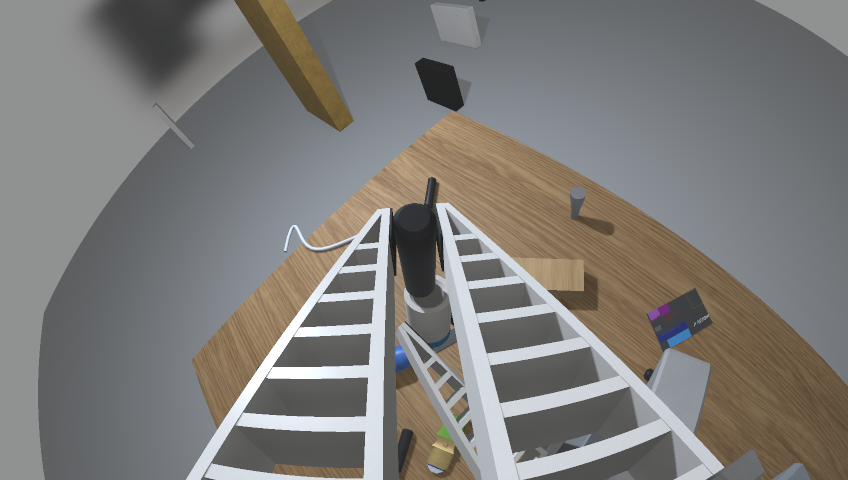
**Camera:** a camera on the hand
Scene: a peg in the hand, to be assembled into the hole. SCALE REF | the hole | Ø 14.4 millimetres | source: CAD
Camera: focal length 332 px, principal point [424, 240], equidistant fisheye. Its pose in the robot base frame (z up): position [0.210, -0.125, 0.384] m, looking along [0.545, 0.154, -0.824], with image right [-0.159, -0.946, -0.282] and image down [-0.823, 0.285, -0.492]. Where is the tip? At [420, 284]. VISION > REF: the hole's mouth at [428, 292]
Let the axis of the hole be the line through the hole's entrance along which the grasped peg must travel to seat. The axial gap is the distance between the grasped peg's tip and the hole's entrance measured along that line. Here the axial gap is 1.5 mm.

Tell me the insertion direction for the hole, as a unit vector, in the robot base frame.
[-0.20, 0.28, -0.94]

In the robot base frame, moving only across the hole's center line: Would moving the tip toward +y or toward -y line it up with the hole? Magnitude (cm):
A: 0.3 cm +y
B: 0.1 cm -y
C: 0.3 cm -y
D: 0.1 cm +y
C

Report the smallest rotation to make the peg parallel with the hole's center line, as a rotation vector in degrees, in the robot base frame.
[2, 15, 4]

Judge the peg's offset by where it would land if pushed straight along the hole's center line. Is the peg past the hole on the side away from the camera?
Yes

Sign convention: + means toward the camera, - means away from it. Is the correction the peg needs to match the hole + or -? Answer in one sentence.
The correction is +.

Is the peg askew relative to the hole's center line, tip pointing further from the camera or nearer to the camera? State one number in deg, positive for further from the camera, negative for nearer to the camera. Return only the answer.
16

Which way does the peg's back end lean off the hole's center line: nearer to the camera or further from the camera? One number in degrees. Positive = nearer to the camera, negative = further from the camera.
16

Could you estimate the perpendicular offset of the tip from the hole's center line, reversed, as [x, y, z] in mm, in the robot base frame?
[-4.0, -3.1, -0.1]

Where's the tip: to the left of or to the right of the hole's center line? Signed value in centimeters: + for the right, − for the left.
-0.3

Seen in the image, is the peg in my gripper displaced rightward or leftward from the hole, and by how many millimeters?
Leftward, 3 mm
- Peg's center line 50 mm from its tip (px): [415, 229]
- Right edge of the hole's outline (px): [443, 291]
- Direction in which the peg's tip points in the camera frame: [0.02, 0.48, 0.87]
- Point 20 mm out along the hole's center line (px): [427, 264]
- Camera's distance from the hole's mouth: 15.4 cm
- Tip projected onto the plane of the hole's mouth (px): [420, 286]
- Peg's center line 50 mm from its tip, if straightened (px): [414, 199]
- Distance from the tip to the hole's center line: 0.5 cm
